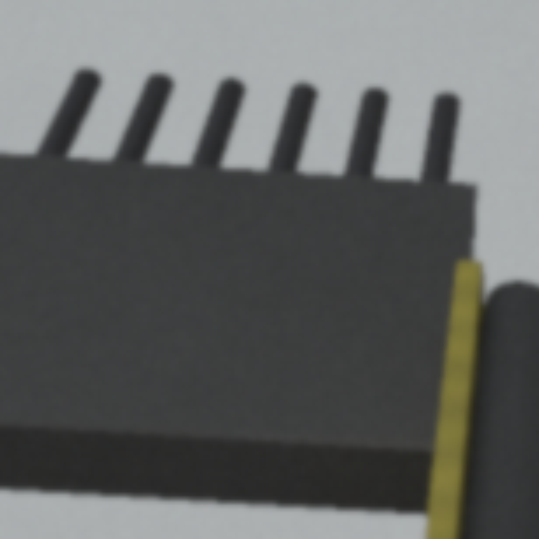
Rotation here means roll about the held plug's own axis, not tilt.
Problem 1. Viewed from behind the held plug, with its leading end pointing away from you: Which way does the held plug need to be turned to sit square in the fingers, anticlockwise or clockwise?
Anticlockwise

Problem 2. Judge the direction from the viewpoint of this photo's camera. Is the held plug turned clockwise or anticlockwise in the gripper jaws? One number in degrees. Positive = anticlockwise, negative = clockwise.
-4

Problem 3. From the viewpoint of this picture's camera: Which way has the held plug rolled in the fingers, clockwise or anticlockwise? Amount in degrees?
4° clockwise
